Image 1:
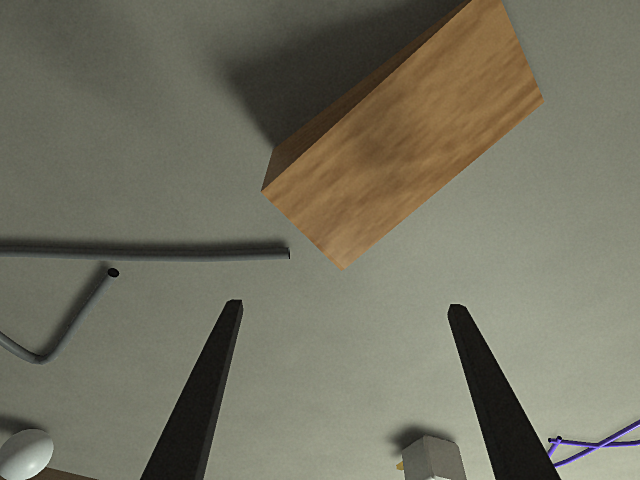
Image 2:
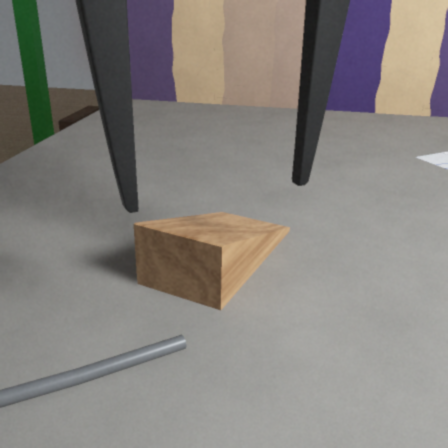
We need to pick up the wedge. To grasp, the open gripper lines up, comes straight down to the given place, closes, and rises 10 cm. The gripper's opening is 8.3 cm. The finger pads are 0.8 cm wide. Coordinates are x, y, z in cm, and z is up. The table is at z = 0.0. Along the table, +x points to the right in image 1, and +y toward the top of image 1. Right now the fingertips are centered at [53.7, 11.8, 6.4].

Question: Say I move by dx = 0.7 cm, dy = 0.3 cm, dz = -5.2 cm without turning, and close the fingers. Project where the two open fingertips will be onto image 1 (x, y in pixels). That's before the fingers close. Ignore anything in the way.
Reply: [274, 224] and [438, 227]

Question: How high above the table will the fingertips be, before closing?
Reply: 1.2 cm

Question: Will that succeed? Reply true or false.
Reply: false
